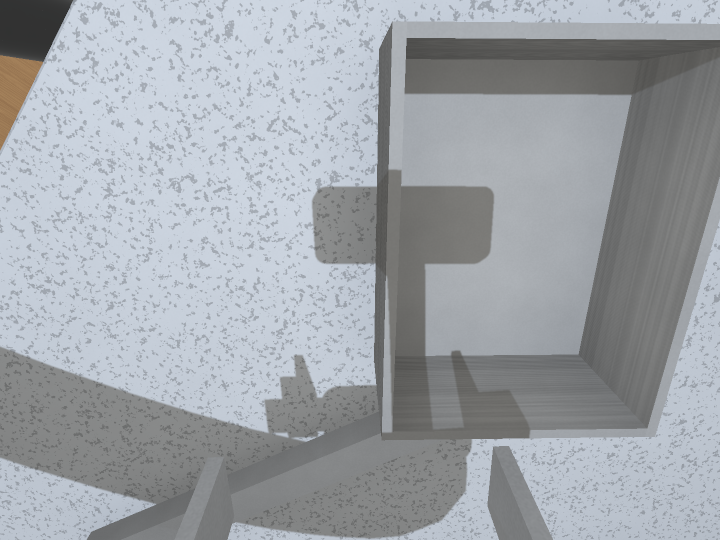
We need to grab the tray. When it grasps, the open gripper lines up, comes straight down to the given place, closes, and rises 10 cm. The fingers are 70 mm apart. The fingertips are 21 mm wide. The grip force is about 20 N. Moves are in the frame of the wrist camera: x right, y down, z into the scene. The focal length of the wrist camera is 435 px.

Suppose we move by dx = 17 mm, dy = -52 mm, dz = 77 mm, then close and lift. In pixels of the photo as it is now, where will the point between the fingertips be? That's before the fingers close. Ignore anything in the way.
(398, 280)

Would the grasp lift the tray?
Yes
